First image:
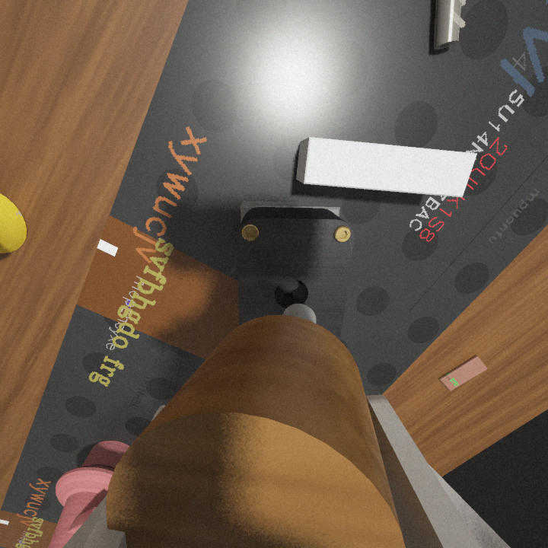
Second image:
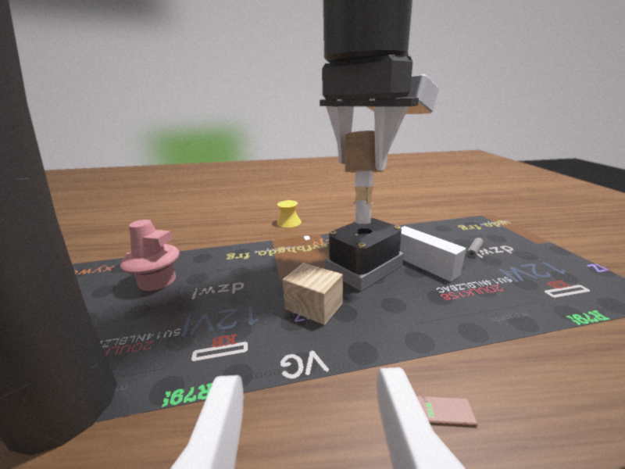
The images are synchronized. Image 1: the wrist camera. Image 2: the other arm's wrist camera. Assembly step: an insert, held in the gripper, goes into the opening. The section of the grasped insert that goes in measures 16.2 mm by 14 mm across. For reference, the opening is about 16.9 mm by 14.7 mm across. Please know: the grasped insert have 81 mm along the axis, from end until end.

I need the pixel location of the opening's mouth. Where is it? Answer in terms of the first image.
[291, 294]
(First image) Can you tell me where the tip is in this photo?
[299, 319]
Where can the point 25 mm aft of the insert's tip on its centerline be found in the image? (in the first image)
[292, 345]
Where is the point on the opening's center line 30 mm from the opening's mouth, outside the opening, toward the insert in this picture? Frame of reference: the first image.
[299, 335]
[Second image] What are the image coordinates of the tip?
[363, 223]
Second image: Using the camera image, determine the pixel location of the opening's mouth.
[364, 231]
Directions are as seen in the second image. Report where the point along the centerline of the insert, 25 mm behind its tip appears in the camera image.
[363, 196]
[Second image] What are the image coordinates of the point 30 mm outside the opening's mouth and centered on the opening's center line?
[366, 202]
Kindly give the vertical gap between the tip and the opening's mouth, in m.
0.0110
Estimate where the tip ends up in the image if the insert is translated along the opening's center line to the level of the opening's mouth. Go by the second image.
[362, 233]
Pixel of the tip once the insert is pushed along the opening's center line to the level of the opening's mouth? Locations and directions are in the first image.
[296, 306]
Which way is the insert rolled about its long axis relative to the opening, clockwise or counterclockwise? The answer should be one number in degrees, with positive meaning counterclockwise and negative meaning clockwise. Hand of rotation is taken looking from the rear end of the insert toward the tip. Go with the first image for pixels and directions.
3
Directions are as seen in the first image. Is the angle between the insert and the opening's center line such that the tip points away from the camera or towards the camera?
Away
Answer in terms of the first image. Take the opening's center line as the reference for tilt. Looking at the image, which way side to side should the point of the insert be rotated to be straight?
Left
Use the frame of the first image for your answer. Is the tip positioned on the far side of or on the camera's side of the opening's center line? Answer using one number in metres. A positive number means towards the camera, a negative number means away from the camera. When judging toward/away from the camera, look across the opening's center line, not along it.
-0.0063
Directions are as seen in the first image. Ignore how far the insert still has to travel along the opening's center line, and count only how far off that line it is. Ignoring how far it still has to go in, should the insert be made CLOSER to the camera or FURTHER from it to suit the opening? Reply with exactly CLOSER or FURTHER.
CLOSER
